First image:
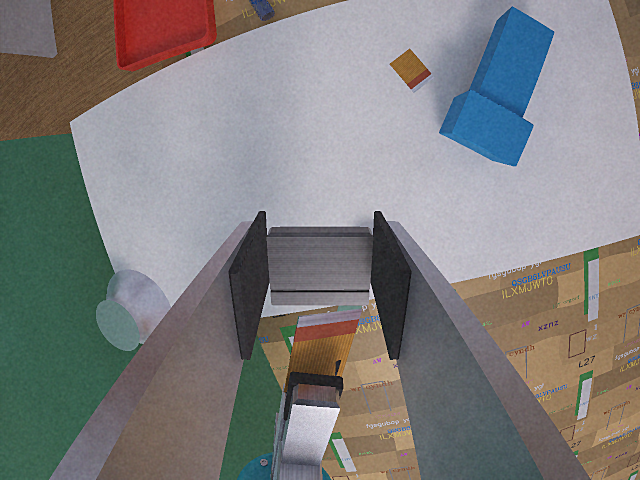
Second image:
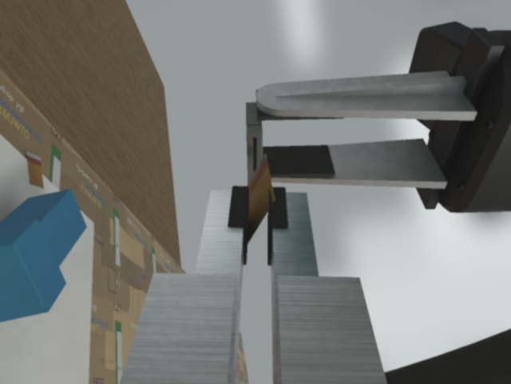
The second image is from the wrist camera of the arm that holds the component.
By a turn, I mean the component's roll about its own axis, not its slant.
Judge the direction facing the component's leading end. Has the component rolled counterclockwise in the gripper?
yes
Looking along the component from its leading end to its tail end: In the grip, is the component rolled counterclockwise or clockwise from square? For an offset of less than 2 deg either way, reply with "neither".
counterclockwise
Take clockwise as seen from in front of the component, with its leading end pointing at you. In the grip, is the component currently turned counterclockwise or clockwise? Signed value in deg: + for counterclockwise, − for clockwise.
26
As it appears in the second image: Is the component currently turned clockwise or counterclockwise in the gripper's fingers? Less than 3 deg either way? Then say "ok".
clockwise
